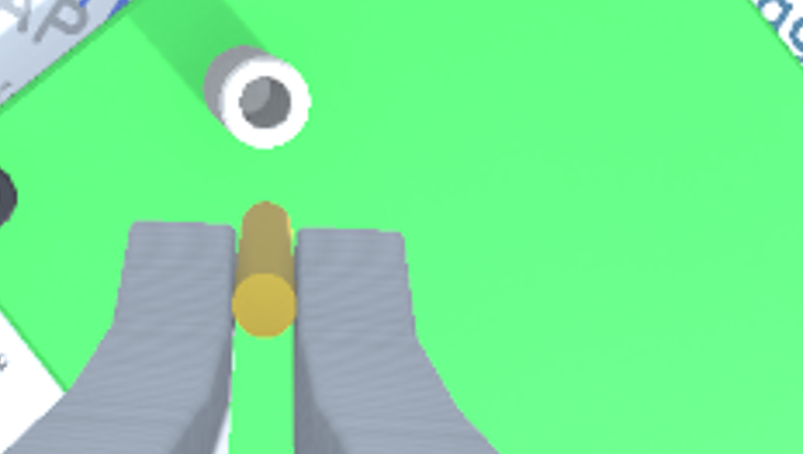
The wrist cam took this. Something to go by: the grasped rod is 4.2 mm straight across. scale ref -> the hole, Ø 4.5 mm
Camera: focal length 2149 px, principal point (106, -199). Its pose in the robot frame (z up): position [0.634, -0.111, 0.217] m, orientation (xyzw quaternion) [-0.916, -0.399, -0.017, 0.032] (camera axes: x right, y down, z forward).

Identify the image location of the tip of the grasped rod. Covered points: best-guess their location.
(266, 226)
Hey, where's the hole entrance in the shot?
(265, 102)
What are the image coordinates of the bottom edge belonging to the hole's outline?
(265, 128)
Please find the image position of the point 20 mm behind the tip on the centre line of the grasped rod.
(265, 261)
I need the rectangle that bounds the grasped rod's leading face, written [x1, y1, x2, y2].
[241, 201, 291, 252]
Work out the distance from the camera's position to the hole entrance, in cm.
18.9 cm
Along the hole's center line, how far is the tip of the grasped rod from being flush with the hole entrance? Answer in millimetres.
Unclear when looking along the axis: probably 0 to 10 mm. A look from the side would settle it.
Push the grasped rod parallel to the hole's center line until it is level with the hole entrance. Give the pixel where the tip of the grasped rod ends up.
(258, 218)
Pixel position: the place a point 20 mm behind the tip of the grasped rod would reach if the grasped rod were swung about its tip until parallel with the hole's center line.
(301, 267)
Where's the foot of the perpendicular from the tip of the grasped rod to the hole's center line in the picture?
(272, 108)
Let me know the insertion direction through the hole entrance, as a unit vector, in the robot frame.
[0.00, 0.00, -1.00]
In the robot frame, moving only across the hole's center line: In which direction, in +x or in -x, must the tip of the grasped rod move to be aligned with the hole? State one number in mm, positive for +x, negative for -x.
-6.9
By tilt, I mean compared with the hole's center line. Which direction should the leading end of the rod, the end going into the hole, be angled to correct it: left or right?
left
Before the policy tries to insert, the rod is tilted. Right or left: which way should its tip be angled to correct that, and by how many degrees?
Left, 8 degrees
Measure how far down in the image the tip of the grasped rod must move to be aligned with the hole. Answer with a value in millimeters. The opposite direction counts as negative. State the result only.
-10.0
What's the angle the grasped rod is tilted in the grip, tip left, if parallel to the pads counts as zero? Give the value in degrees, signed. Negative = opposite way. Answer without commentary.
0
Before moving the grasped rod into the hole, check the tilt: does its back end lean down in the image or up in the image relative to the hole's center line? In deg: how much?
1° up
